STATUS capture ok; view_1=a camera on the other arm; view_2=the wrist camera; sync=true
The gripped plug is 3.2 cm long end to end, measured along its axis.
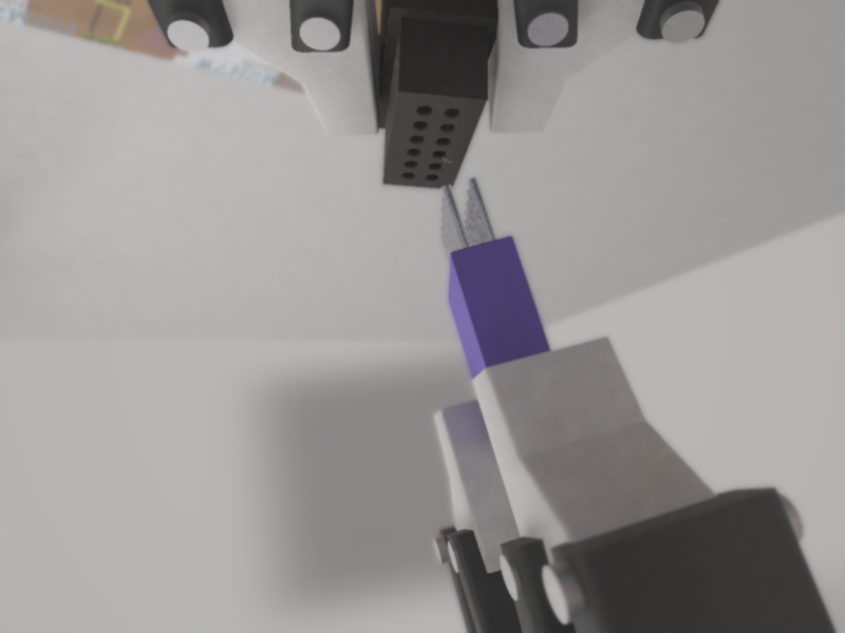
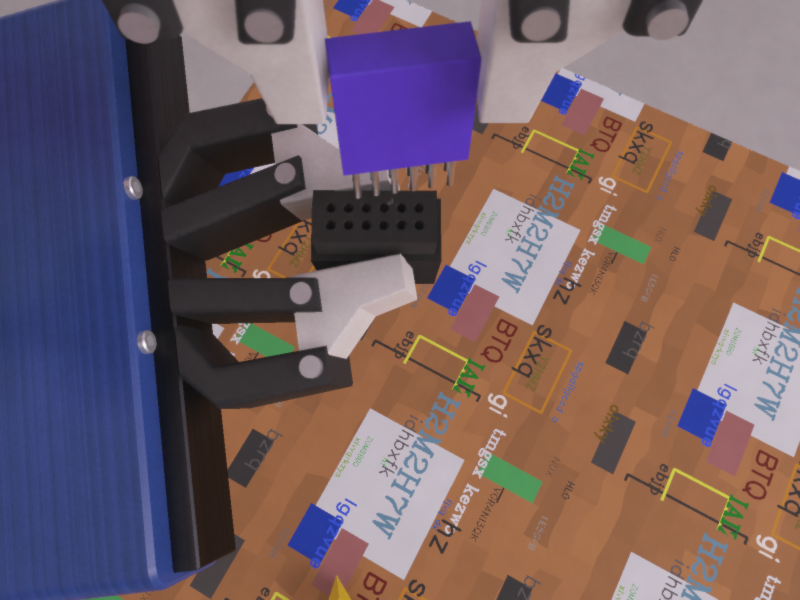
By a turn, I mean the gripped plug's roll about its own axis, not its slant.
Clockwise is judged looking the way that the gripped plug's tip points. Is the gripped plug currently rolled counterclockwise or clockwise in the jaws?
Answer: counterclockwise
